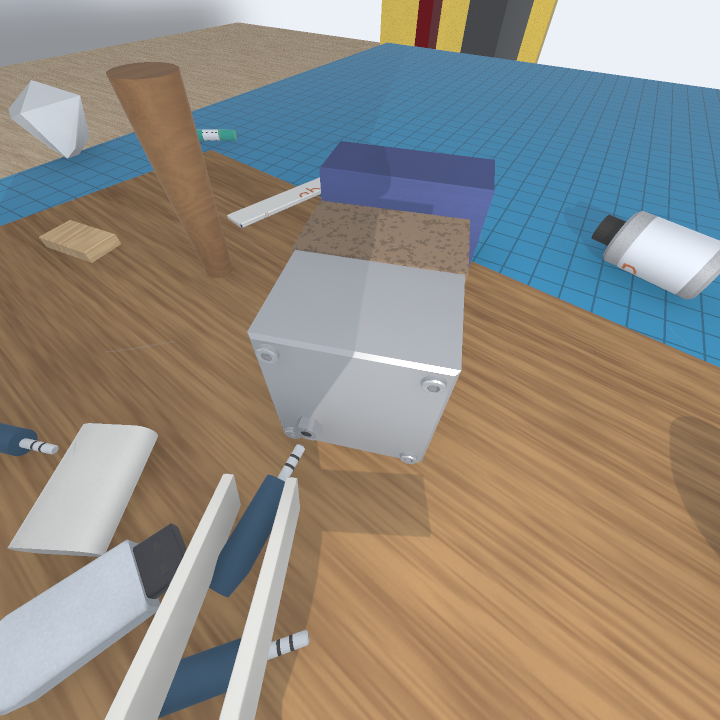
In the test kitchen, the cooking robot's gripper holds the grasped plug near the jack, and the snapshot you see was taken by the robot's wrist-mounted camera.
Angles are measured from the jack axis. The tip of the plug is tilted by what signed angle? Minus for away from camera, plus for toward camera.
+3.1°
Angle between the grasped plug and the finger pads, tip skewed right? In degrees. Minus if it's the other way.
20.7
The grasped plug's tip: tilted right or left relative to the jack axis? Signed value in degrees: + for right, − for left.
10.6
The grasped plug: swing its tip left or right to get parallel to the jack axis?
left
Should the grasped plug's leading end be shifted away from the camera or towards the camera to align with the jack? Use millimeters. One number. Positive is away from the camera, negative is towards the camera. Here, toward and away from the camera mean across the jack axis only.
-0.9
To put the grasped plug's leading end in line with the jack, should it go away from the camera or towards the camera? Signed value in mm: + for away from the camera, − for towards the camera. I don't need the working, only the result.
-0.9
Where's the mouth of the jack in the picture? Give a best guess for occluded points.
(306, 434)
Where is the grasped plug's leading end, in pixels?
(301, 445)
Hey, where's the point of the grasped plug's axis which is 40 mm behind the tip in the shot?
(232, 567)
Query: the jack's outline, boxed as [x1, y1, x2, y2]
[300, 431, 311, 436]
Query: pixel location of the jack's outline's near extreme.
(307, 431)
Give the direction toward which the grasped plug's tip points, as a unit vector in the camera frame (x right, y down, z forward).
[0.40, -0.72, 0.56]
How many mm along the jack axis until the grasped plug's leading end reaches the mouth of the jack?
4.4 mm
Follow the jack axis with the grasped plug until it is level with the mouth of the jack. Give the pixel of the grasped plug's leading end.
(305, 434)
